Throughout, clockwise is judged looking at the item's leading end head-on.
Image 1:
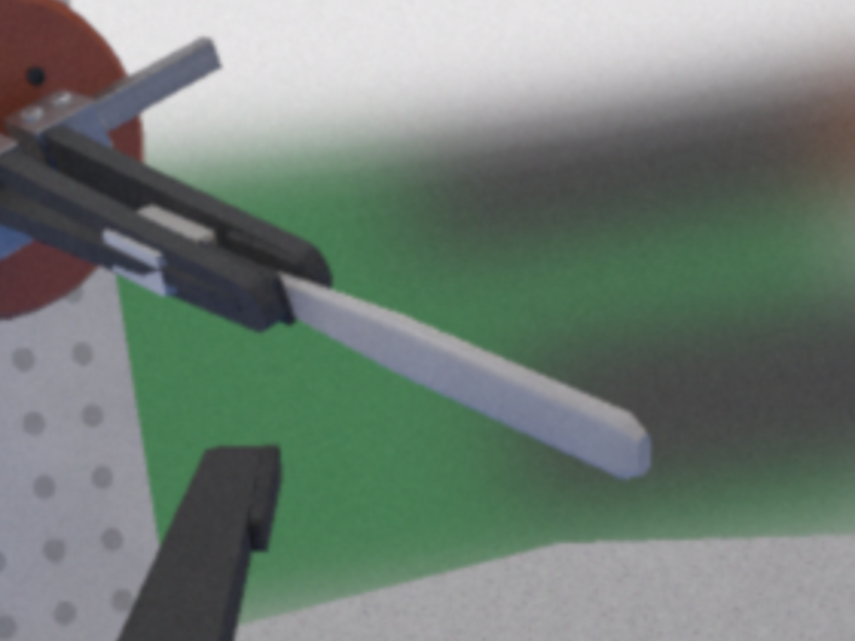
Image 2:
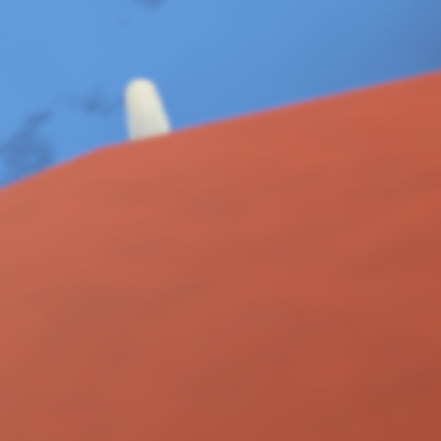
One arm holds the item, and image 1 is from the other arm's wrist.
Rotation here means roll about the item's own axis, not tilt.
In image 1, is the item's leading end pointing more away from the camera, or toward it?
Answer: toward
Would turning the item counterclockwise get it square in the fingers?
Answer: yes
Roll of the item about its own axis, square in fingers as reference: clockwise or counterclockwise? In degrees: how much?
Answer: clockwise, 8 degrees
